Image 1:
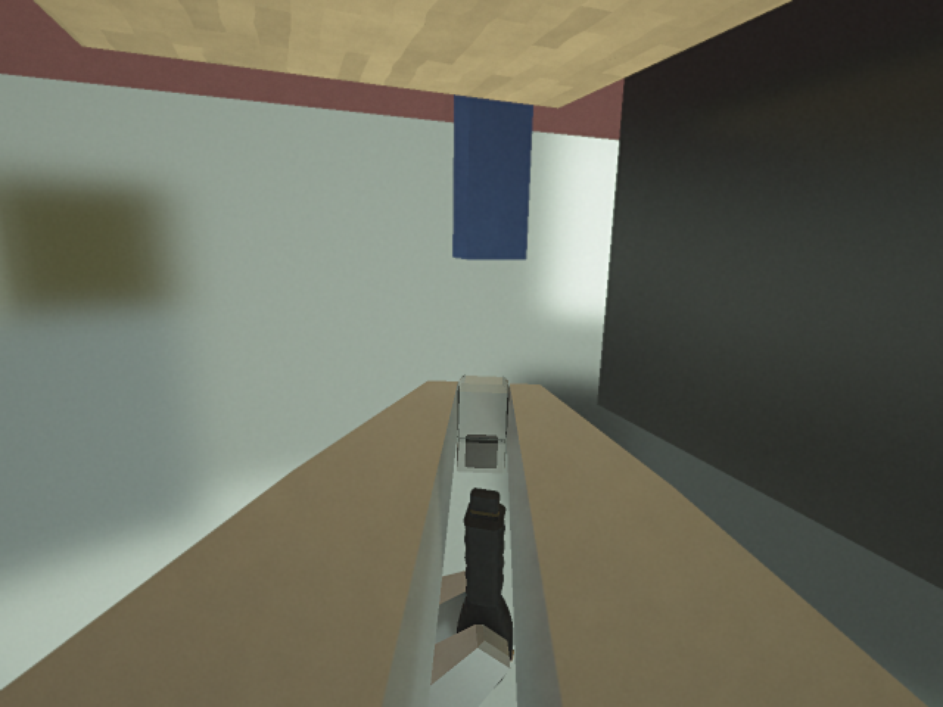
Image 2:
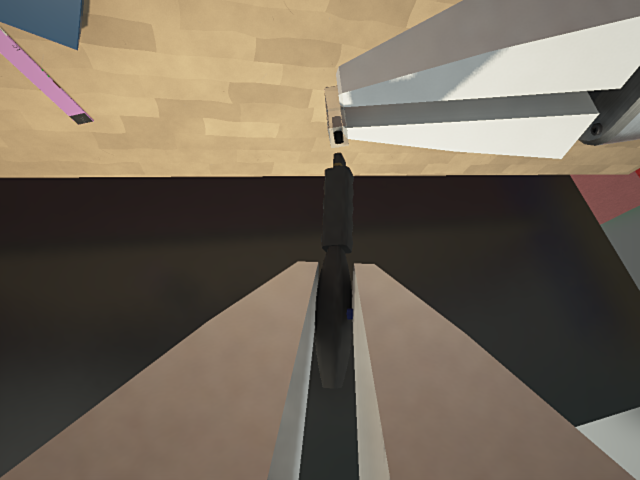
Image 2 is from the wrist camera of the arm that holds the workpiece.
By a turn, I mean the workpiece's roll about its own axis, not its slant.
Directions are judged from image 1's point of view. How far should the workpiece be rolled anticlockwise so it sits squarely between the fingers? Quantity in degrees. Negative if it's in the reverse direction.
17.7
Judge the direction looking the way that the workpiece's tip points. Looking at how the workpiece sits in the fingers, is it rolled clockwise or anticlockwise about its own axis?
Anticlockwise
